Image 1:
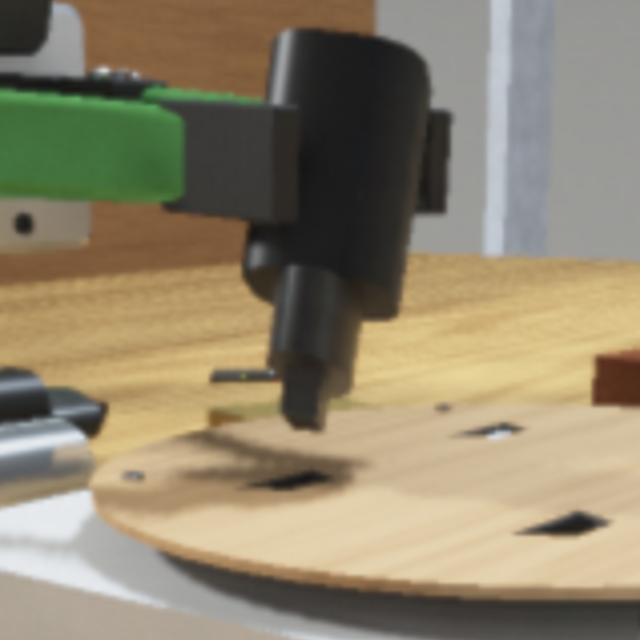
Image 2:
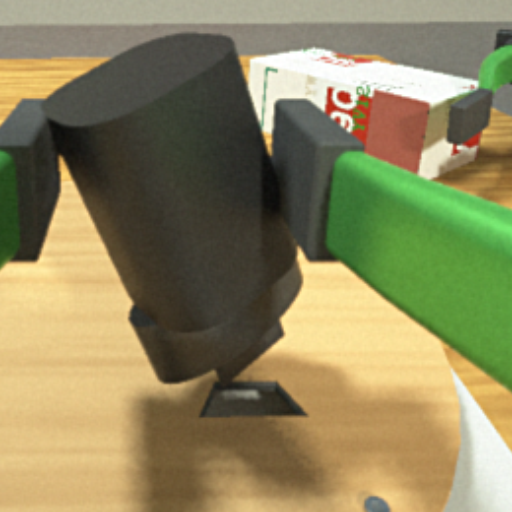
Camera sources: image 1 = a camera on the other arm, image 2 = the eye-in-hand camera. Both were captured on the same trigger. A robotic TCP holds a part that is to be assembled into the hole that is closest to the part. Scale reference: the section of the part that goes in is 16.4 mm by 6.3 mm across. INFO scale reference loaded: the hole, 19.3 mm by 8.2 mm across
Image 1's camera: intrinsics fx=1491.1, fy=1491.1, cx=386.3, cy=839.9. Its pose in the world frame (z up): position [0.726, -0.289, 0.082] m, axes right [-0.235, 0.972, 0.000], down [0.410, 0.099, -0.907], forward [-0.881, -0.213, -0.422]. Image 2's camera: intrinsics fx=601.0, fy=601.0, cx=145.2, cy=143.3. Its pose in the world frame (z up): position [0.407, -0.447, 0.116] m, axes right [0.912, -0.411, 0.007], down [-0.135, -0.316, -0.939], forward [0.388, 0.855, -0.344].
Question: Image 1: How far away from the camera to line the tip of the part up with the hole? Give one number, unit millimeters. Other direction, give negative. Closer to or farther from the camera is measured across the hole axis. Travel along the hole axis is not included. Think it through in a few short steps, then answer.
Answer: Image 1: tip at x=303, y=424, hole at x=294, y=481
Image 2: tip at x=244, y=353, hole at x=249, y=398
Let g be the gap along the axis, d the offset away from image 1's camera, and s the offset to the right in image 1
s ≈ 1.8 mm
In image 1 it looks 9.9 mm out along the axis: 0.98 g + 0.2 d = 9.9
In image 2 it looks 7.9 mm out along the axis: 0.74 g - 0.54 d + 0.4 s = 7.9
Solving: g = 10.0 mm, d = 0.4 mm
Final answer: -0.4

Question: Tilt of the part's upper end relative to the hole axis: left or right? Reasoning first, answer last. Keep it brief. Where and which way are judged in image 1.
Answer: Tip at x=303, y=424
50 mm back along its center line: x=344, y=136
If it were straight, that would be at x=295, y=112
The difference has a component of 49.8 px right
At about 5.9 px/mm, that's 49.8 / 5.9 = 8.4 mm
Its upper end leans asin(8.4 / 50) = 10° that way, so its tip points left
Final answer: right

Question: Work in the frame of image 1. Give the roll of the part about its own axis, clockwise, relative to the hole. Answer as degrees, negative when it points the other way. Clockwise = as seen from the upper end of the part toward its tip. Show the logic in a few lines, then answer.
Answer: Across its tip, its midline runs from x=286, y=422 to x=319, y=426
Matched to the hole, that would run from x=290, y=424 to x=316, y=424
So it's rolled about 30° counterclockwise
Final answer: -30

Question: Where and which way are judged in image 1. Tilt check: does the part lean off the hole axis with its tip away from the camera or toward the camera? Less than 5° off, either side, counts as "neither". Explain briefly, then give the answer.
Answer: If it were straight, the part would be seen about 81° from end-on
It's seen about 100° from end-on
Its upper end leans 100 - 81 = 19° away from the camera, so its tip points toward the camera
Final answer: toward

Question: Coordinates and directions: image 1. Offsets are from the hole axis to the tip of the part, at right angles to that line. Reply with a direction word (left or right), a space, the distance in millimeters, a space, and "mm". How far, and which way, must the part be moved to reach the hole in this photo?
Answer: left 1.8 mm

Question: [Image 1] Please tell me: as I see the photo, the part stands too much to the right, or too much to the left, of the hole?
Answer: Too much to the right

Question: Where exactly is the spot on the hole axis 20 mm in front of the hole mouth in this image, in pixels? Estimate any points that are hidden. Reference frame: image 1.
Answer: x=291, y=366

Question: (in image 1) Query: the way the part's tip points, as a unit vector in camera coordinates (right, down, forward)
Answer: [-0.15, 0.98, 0.09]

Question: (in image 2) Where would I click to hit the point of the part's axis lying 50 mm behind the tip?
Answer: x=158, y=135

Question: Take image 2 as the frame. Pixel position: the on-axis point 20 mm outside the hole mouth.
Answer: x=256, y=314

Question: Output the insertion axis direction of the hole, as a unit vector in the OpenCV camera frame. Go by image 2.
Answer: [-0.01, 0.94, 0.34]

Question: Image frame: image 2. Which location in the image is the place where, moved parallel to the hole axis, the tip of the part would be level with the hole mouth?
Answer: x=241, y=394

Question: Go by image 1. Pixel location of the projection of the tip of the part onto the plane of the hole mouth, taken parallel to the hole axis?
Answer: x=304, y=481
